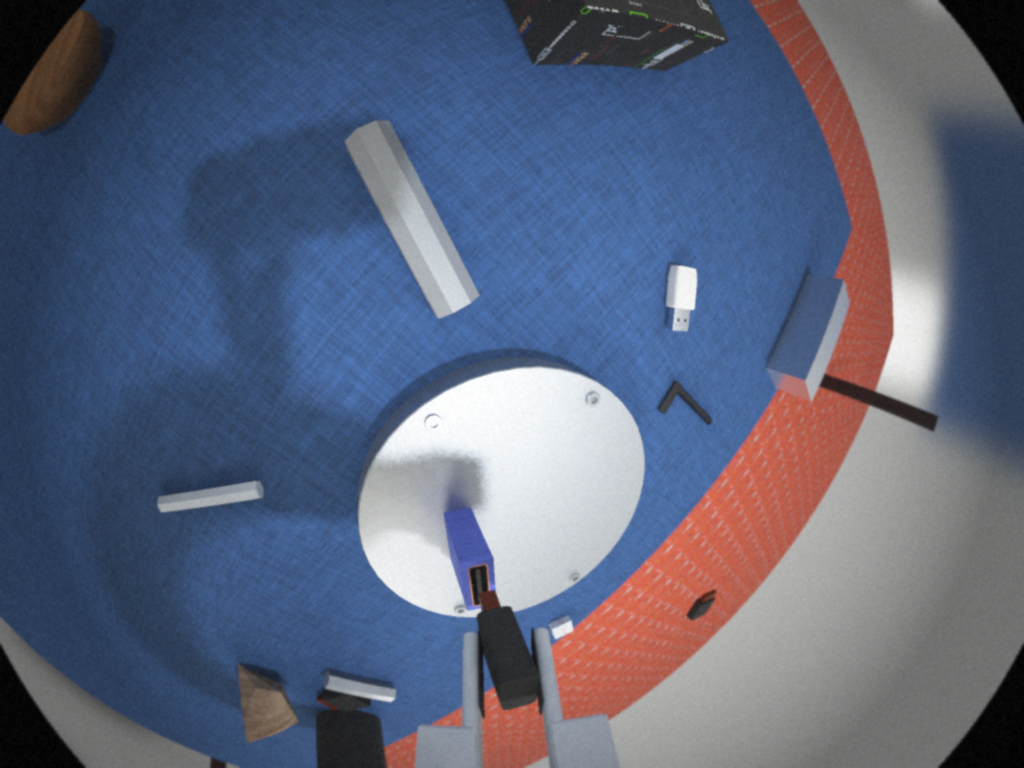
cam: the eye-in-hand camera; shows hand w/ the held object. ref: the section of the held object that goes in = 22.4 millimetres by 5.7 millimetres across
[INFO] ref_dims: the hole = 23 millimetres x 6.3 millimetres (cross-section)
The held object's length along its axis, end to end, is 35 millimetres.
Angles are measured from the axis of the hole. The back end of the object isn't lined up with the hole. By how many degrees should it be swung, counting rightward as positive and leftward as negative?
+3°
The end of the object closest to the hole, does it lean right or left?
It leans right.
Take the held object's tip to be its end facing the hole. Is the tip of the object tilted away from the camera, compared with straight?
No
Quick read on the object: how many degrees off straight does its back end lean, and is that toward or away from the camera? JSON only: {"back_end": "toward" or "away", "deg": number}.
{"back_end": "away", "deg": 2}
